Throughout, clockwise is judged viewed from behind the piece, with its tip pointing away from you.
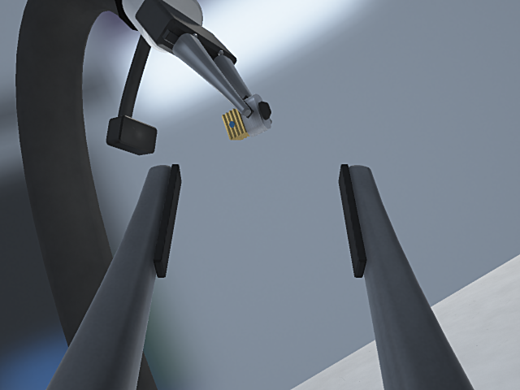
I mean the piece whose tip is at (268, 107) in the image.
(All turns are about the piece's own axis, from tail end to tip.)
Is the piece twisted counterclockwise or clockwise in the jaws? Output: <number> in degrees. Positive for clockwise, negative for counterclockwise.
19
